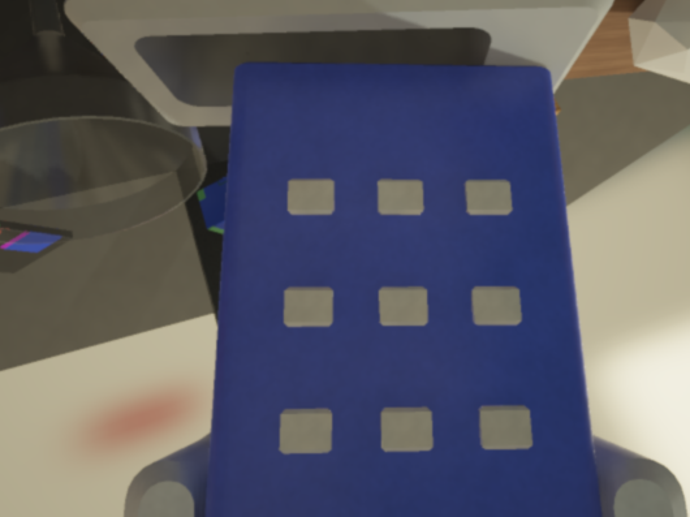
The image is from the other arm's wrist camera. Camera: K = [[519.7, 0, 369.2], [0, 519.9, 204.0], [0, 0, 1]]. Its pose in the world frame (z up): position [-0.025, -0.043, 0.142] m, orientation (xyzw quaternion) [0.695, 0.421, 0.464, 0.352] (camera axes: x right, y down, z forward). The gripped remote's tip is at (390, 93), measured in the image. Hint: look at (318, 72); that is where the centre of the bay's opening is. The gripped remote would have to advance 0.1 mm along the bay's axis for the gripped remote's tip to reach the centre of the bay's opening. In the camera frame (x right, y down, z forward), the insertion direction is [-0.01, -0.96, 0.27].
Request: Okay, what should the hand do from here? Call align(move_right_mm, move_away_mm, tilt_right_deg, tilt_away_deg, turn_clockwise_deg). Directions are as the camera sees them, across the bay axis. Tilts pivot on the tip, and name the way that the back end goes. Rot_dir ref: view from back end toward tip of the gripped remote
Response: align(-9.4, -5.4, 0, 0, -4)
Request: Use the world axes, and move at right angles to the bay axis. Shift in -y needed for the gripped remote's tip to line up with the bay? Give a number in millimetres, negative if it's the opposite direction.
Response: 7.3
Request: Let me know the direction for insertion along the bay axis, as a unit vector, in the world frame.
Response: [0.00, 0.35, -0.94]
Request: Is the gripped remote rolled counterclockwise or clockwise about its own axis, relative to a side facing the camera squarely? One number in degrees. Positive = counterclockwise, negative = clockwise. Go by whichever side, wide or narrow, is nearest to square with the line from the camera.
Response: -5.5
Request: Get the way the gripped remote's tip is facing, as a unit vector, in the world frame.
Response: [0.00, 0.35, -0.94]
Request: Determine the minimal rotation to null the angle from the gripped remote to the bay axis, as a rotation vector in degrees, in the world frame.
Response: [0, 0, 0]
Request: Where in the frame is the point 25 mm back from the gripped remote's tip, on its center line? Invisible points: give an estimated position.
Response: (394, 278)
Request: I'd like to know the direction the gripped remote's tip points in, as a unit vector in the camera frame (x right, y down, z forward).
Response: [-0.01, -0.96, 0.27]
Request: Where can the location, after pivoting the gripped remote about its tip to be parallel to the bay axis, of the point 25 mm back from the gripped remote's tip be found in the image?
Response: (394, 278)
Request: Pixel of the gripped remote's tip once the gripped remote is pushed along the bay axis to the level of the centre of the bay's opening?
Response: (390, 92)
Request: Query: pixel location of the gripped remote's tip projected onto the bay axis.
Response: (318, 73)
